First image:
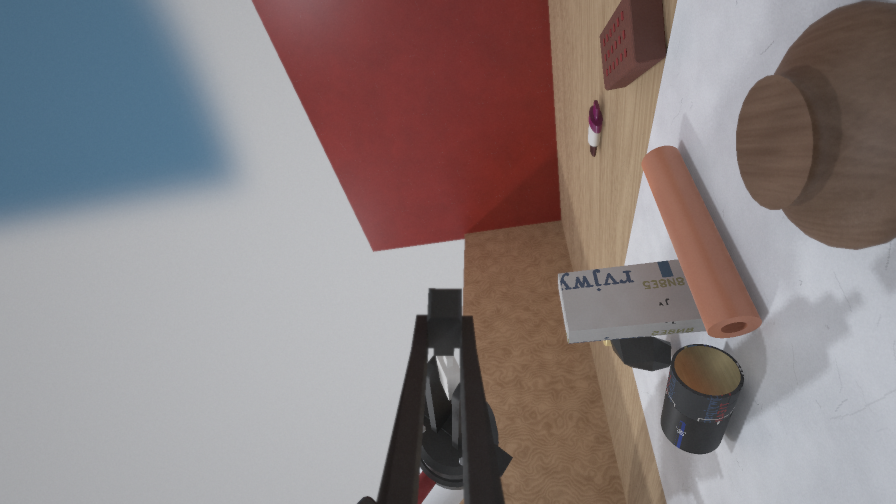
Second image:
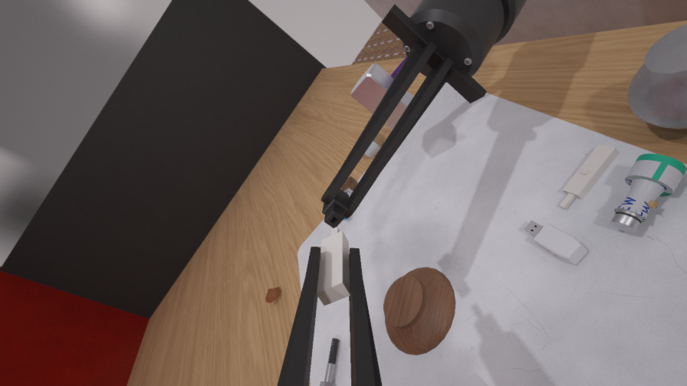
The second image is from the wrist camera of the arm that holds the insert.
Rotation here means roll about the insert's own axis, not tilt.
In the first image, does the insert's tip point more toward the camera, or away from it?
toward
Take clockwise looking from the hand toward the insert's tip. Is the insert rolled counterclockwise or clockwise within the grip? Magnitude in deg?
29° counterclockwise
